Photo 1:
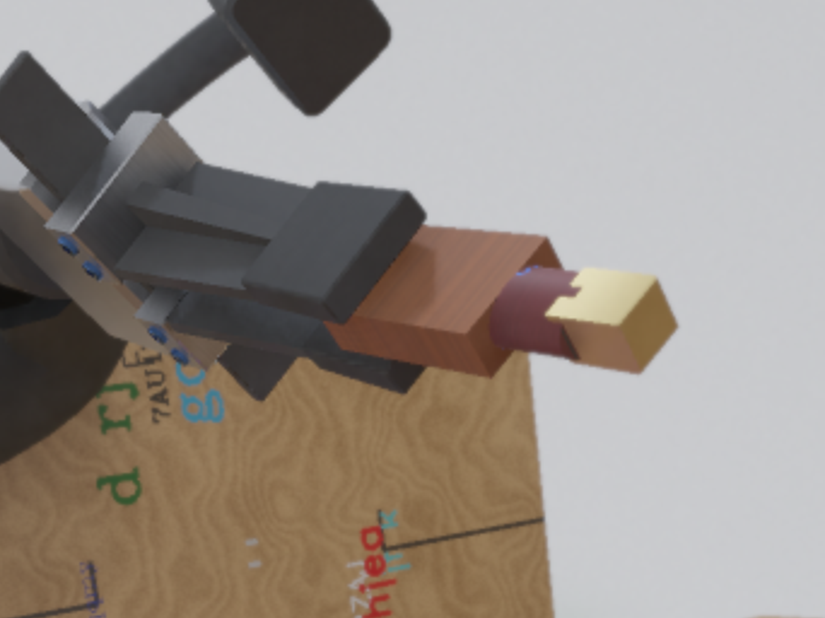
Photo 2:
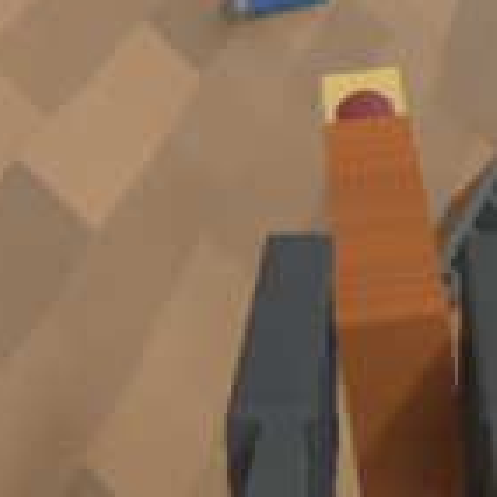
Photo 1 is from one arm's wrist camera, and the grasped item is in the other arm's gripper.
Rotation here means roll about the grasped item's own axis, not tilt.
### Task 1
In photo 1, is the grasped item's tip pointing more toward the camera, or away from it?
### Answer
Toward
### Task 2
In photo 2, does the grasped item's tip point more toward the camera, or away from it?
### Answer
Away
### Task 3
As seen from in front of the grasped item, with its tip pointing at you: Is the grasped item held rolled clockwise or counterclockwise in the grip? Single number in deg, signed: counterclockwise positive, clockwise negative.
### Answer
-6
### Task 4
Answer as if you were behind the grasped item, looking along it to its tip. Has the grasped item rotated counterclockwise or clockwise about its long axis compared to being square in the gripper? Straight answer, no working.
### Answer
Counterclockwise
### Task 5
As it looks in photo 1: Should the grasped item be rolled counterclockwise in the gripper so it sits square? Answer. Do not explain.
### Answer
Yes
